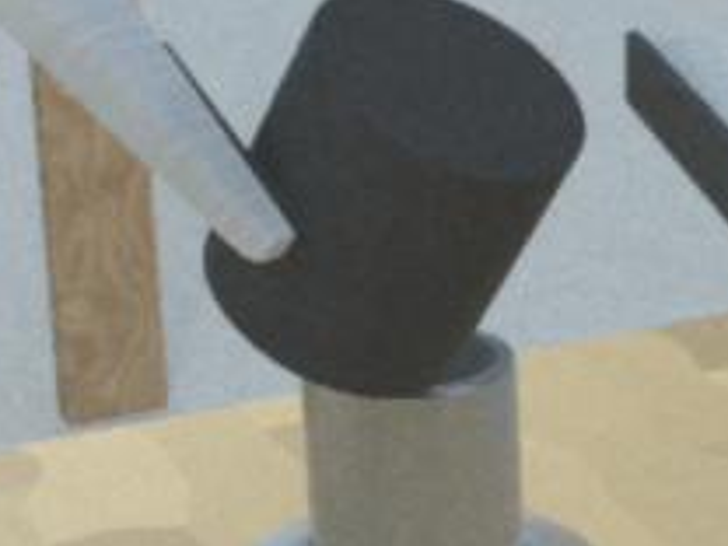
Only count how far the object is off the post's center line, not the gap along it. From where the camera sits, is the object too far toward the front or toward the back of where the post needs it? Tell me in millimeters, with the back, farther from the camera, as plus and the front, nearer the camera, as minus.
-13 mm
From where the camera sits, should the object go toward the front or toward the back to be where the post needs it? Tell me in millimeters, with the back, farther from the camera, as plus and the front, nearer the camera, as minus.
+13 mm
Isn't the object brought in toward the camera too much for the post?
Yes
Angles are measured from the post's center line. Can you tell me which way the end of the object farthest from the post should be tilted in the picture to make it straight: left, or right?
Left
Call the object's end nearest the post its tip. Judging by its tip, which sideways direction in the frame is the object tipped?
Left
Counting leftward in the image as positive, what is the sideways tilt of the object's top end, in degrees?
-25°
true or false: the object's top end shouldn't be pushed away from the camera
false
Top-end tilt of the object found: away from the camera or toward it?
The top end is tilted 23° toward the camera.
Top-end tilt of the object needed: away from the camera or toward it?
The top end needs tilting 23° away from the camera.
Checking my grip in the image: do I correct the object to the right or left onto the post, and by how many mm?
Right, 7 mm
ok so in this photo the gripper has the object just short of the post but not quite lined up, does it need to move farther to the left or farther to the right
farther to the right
